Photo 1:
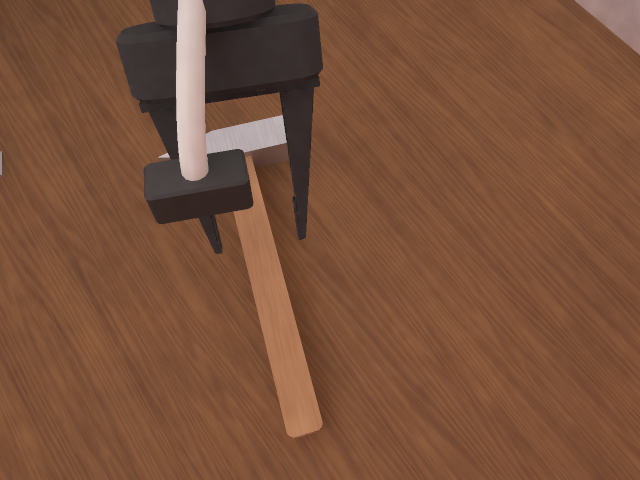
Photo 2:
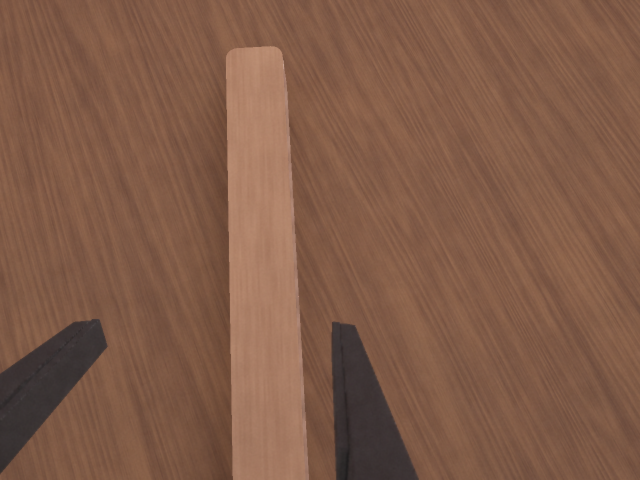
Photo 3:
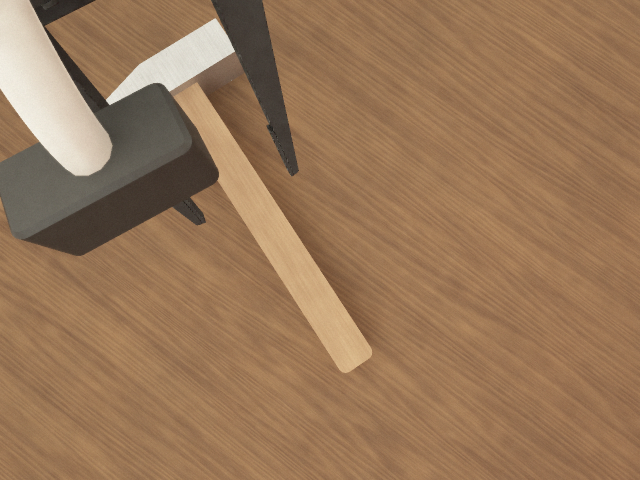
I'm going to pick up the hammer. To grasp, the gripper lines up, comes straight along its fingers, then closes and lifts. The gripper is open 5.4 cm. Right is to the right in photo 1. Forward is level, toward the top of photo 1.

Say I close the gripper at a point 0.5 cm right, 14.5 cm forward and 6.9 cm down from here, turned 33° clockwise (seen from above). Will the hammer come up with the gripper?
No
